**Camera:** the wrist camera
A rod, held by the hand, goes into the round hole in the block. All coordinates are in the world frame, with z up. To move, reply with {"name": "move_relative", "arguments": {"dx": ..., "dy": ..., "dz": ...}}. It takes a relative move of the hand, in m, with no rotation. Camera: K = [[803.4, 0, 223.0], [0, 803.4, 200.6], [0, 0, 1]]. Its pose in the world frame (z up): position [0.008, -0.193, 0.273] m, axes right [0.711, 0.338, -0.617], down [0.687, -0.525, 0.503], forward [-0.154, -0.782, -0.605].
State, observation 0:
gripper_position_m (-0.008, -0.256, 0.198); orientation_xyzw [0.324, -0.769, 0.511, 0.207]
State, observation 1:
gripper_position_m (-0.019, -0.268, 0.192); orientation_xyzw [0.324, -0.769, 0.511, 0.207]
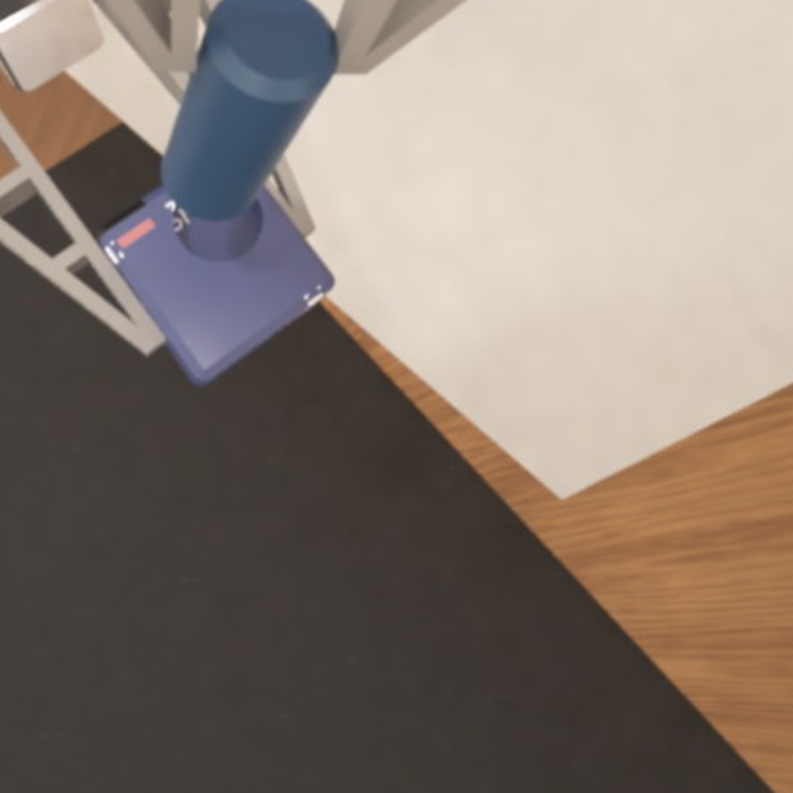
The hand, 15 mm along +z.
{"name": "move_relative", "arguments": {"dx": 0.000, "dy": 0.000, "dz": 0.015}}

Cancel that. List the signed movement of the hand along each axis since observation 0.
(-0.011, -0.012, -0.006)

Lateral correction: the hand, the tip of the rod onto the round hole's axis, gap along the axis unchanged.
{"name": "move_relative", "arguments": {"dx": 0.002, "dy": 0.001, "dz": -0.002}}
